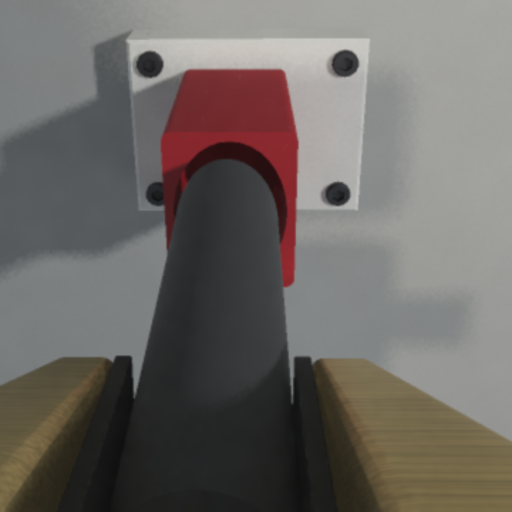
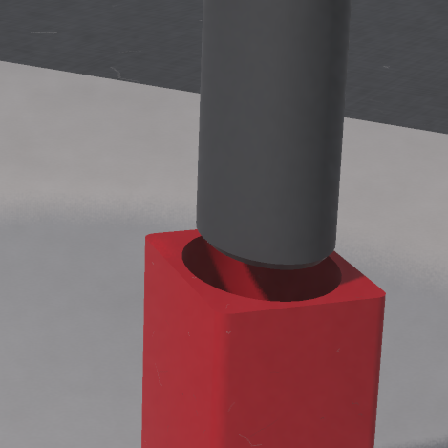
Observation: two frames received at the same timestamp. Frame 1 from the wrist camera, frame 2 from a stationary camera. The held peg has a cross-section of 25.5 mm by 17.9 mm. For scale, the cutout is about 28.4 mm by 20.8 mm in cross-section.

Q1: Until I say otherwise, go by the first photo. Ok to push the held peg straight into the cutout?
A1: Yes. It's lined up and straight, so push it straight in.
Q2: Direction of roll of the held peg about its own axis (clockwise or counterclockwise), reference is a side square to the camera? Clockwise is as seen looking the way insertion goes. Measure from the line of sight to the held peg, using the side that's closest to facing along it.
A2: counterclockwise
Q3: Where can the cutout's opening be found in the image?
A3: (230,213)
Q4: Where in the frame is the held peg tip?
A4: (227,222)
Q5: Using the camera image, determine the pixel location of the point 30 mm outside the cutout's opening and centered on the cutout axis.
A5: (224,310)
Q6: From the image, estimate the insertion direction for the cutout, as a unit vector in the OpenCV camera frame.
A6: [0.02, -0.39, 0.92]
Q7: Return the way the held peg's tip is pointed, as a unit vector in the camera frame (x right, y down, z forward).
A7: [0.02, -0.39, 0.92]
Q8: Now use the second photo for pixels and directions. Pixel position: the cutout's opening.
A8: (260,263)
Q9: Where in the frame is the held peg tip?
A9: (264,240)
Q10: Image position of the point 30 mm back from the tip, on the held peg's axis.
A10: (275,24)
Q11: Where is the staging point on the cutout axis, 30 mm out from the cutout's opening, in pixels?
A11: (270,50)
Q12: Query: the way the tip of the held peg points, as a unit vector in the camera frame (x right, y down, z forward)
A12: [-0.03, 0.93, 0.36]
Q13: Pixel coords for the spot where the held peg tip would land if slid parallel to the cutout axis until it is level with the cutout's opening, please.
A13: (263,263)
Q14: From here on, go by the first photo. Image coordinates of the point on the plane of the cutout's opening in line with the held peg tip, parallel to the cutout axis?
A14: (228,213)
